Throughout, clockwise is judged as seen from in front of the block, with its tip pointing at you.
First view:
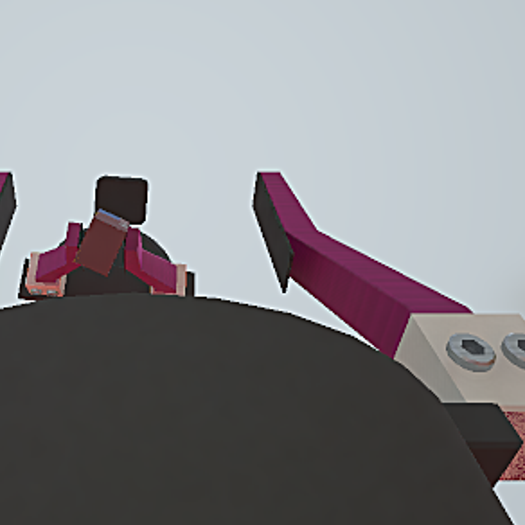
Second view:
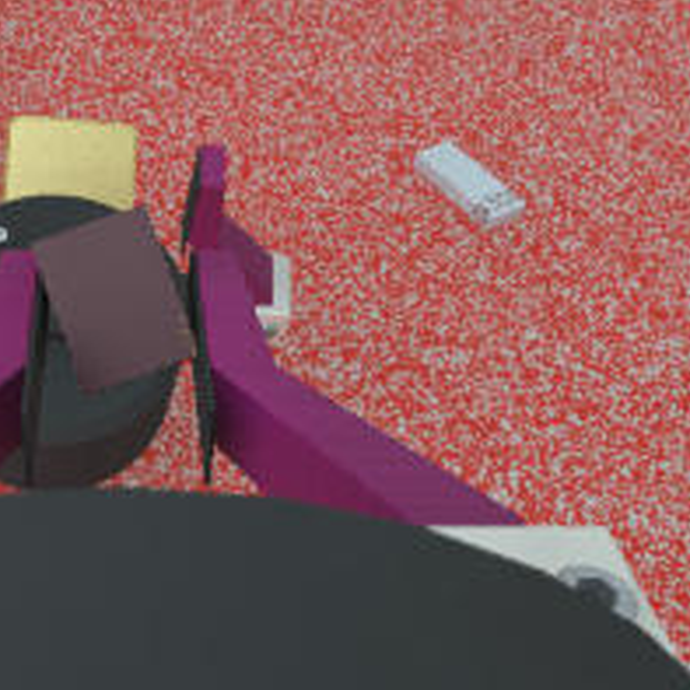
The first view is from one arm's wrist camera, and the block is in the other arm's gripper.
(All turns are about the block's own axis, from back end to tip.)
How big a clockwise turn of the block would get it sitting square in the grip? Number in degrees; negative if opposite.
-20.0
